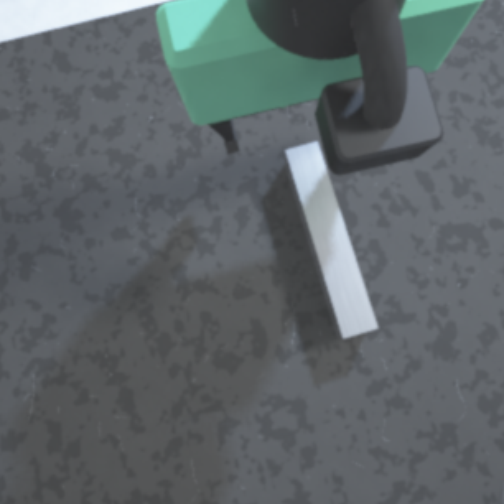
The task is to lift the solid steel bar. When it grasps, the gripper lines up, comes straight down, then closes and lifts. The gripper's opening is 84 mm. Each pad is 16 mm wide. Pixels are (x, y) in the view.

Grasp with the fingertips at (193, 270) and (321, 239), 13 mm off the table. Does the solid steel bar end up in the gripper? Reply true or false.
false
